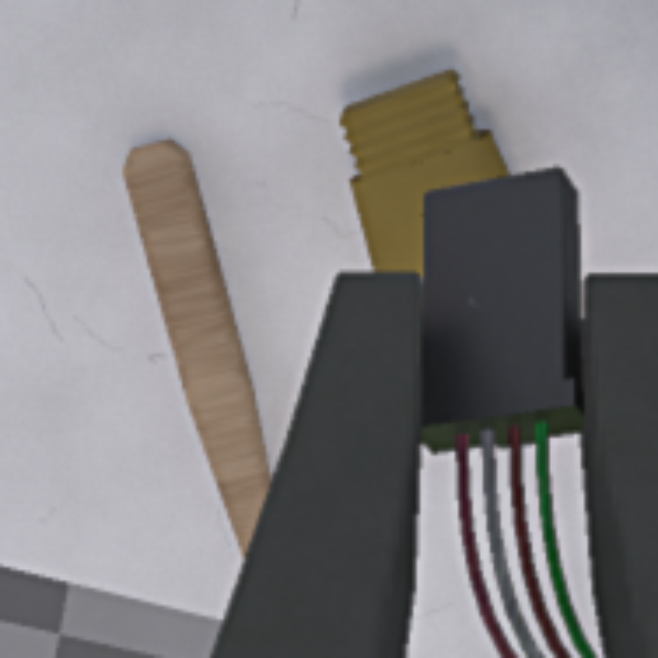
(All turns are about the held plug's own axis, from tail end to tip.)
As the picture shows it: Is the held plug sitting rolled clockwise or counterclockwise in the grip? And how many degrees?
21 deg counterclockwise

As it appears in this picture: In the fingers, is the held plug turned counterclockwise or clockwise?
counterclockwise

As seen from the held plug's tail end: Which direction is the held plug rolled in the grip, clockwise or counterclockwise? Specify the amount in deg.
21 deg counterclockwise
